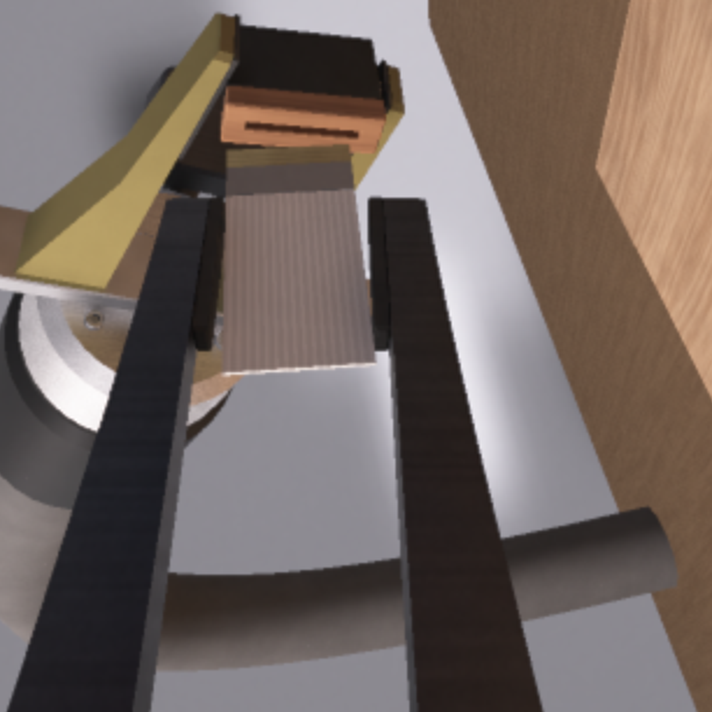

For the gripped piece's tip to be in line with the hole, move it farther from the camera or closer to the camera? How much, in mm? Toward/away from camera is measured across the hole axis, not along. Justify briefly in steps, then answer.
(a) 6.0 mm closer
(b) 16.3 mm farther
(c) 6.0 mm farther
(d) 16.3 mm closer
Leading end at x=288, y=149, hole at x=303, y=130
Gap along the axis ≈ 10.2 mm
Pushed straight in, it lands at x=286, y=108
Its miss has a component of 23.4 px closer to the camera
Scale that way ≈ 3.9 px/mm
Offset = 23.4 / 3.9 = 6.0 mm
Answer: c

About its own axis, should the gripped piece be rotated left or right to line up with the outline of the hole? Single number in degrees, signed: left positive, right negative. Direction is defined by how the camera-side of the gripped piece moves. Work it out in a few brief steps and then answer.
Across its leading end, its midline runs from x=227, y=152 to x=349, y=146
Matched to the hole, that would run from x=227, y=144 to x=347, y=154
So it's rolled about 11° left
Answer: -11

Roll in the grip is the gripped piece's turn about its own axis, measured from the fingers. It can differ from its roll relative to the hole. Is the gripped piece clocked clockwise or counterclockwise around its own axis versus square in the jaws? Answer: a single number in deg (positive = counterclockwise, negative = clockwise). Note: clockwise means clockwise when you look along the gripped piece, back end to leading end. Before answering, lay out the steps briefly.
Across its leading end, its midline runs from x=227, y=152 to x=349, y=146
Square in the fingers, that would run from x=227, y=152 to x=349, y=146
So it's rolled about 0°
Answer: 0

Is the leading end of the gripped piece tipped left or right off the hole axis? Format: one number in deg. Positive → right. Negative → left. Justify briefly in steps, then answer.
Leading end at x=288, y=149
30 mm back along its center line: x=296, y=300
If it were straight, that would be at x=296, y=300
The difference has a component of 0.0 px right
At about 6.92 px/mm, that's 0.0 / 6.92 = 0.0 mm
Its back end leans asin(0.0 / 30) = 0° that way
Answer: 0

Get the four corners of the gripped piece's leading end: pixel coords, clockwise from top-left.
x=227, y=150, x=349, y=143, x=349, y=148, x=227, y=154

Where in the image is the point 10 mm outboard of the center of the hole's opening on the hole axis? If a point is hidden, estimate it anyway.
x=306, y=171
